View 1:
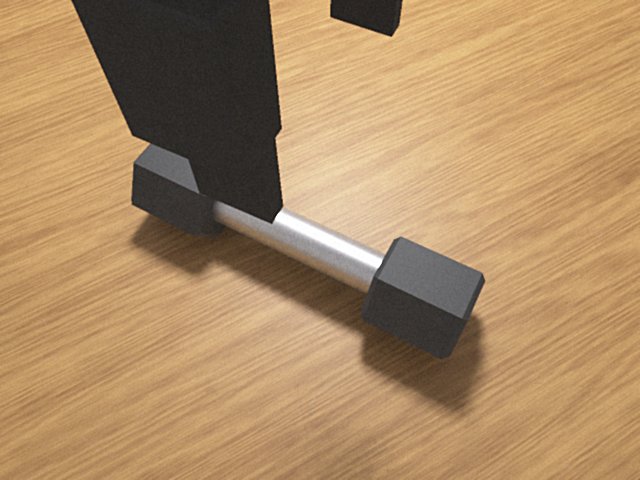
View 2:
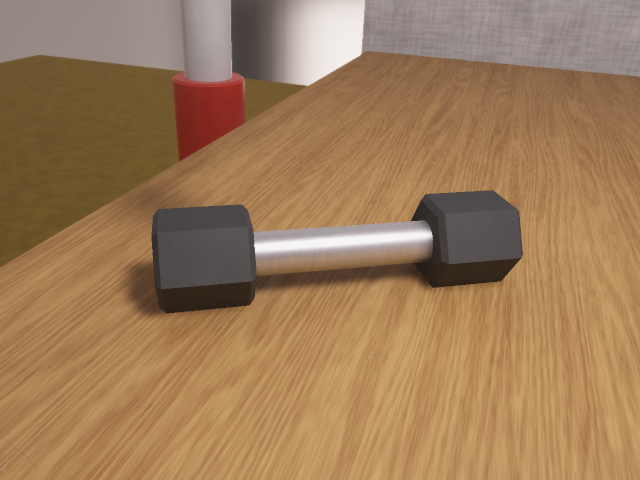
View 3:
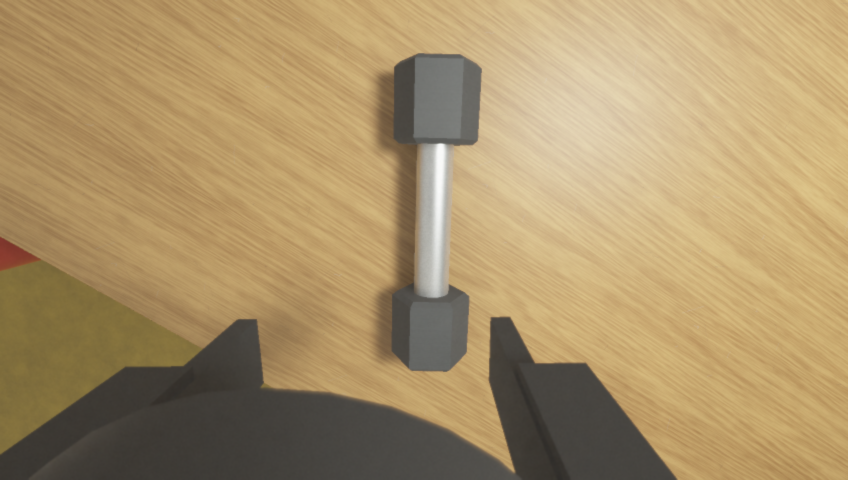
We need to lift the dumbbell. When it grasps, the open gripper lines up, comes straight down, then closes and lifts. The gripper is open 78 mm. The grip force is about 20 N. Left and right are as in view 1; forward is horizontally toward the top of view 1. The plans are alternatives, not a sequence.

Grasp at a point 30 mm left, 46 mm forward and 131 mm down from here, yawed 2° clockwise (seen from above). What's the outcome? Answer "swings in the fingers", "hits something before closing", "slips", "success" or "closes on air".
slips

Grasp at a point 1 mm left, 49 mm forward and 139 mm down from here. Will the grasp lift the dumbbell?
Yes.

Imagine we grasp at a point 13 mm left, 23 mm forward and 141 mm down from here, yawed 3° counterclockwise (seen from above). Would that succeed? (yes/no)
yes

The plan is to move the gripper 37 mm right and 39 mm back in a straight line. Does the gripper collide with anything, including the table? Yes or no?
No
